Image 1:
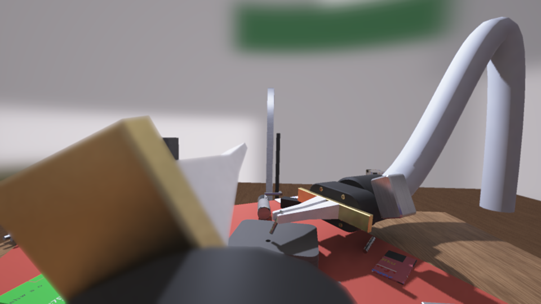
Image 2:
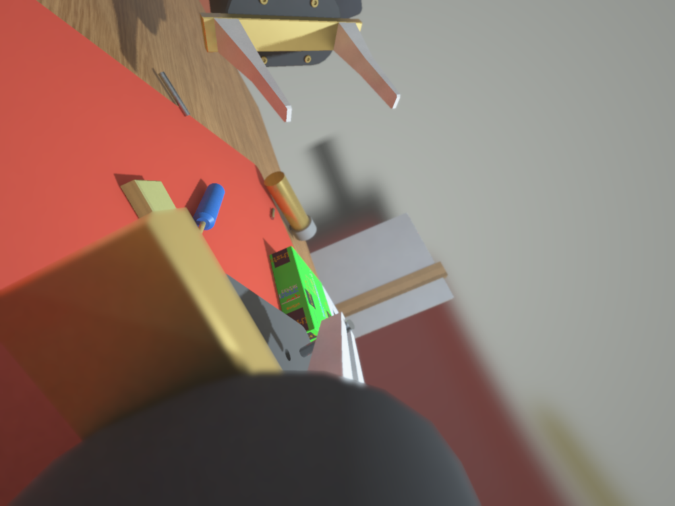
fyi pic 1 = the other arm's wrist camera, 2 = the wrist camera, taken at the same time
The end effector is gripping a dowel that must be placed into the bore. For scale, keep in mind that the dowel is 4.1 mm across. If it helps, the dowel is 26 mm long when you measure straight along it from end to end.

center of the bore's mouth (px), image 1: (268, 240)
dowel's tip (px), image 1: (271, 233)
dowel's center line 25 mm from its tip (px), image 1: (281, 212)
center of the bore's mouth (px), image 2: (287, 354)
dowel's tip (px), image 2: (302, 352)
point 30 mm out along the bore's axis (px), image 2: (352, 328)
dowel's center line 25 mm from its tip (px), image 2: (348, 326)
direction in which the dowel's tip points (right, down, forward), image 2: [-0.74, 0.54, 0.39]
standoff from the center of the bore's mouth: 7.5 mm
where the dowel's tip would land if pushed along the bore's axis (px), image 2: (286, 359)
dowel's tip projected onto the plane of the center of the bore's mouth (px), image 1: (270, 240)

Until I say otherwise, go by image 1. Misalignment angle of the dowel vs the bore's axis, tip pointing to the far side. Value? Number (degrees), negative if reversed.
4

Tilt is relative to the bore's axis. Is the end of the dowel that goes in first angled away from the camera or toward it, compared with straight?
away

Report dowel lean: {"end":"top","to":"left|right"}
{"end":"top","to":"right"}

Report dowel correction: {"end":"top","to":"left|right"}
{"end":"top","to":"left"}

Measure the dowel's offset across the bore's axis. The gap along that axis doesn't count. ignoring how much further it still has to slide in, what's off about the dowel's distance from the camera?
it's too far

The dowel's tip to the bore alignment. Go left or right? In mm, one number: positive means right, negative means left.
-2.8

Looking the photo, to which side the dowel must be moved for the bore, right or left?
Left

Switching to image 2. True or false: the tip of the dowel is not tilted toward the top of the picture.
True

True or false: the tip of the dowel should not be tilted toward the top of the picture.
False
